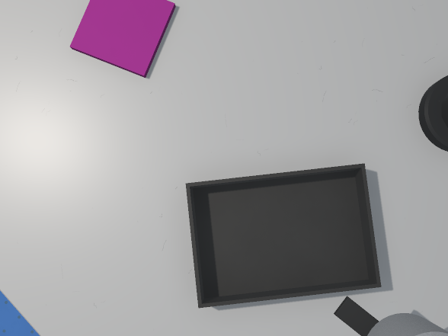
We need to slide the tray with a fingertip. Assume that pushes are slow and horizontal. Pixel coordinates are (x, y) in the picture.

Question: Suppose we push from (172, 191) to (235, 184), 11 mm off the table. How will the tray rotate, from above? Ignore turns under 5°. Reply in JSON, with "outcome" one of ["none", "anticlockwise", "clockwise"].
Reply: {"outcome": "clockwise"}

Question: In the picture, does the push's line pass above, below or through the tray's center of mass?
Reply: Above it

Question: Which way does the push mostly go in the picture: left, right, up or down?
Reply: right
